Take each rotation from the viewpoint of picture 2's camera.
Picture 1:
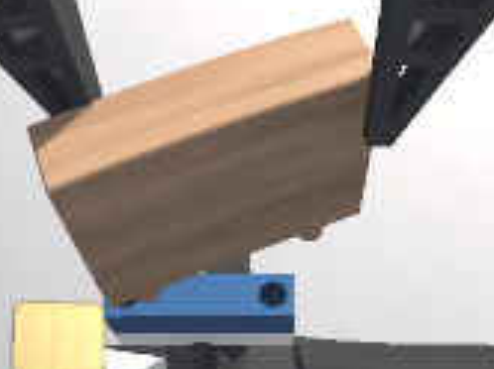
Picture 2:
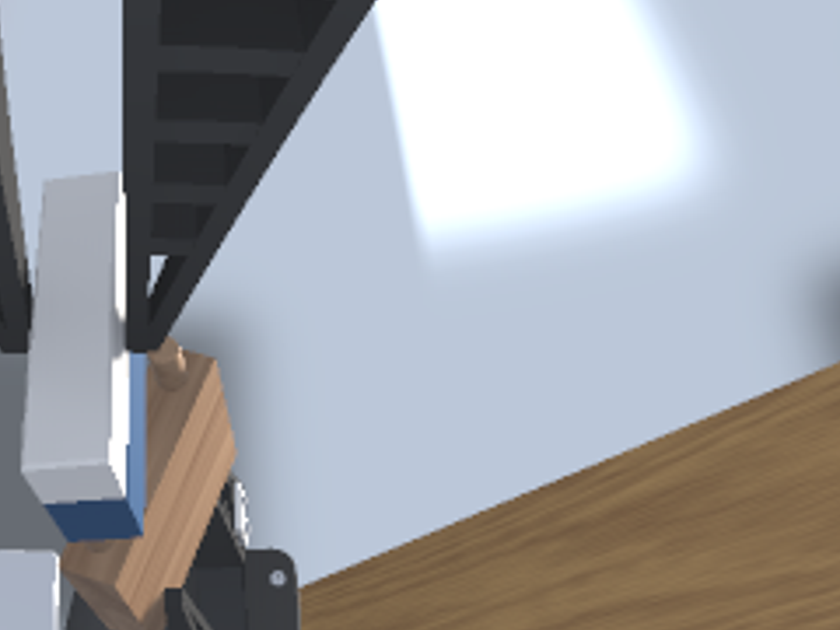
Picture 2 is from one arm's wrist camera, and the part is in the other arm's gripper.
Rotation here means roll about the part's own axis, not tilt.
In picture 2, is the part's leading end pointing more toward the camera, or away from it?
toward
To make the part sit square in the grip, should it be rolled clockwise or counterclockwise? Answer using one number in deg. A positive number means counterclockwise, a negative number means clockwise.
23
